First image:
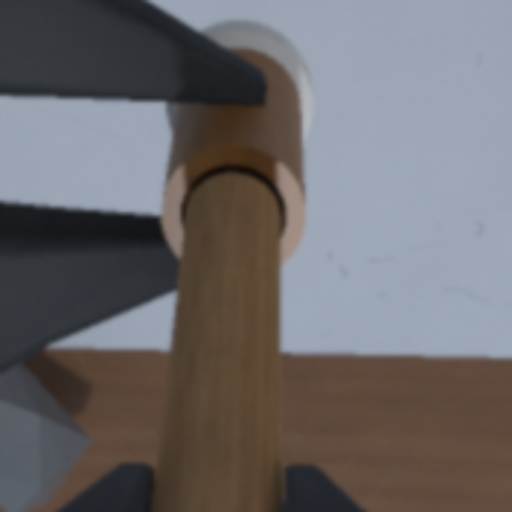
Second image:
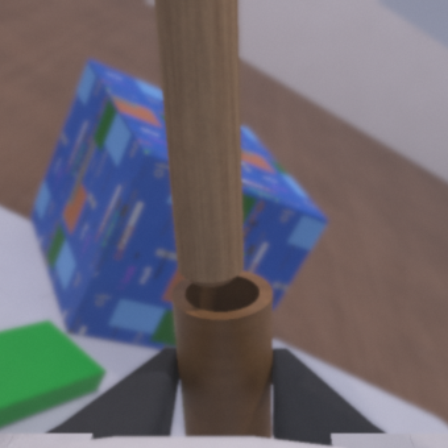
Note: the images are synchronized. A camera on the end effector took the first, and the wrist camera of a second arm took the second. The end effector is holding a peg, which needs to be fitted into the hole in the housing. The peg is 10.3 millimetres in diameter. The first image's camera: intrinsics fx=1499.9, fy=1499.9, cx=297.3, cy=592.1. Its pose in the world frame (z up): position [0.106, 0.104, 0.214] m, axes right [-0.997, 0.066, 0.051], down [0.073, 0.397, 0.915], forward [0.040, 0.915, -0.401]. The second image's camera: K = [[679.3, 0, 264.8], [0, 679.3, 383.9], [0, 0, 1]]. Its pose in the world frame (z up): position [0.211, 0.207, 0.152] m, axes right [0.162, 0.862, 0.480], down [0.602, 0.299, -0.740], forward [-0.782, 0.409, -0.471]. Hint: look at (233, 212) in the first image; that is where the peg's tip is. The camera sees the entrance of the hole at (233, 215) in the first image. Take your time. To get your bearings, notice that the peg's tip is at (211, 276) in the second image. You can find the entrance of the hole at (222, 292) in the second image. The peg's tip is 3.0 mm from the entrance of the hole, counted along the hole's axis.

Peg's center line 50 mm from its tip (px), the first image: (220, 456)
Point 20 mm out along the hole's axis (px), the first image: (229, 296)
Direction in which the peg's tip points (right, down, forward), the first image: [-0.01, -0.61, 0.80]
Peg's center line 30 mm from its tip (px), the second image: (200, 71)
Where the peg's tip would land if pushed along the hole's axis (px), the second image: (212, 292)
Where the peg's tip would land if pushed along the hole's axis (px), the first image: (234, 202)

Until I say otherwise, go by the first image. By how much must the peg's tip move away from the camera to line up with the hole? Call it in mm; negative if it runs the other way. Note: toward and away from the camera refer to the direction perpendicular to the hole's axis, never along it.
2

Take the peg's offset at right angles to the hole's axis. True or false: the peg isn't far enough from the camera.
True

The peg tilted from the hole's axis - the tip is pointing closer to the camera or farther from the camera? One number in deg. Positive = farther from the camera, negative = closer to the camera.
0.0
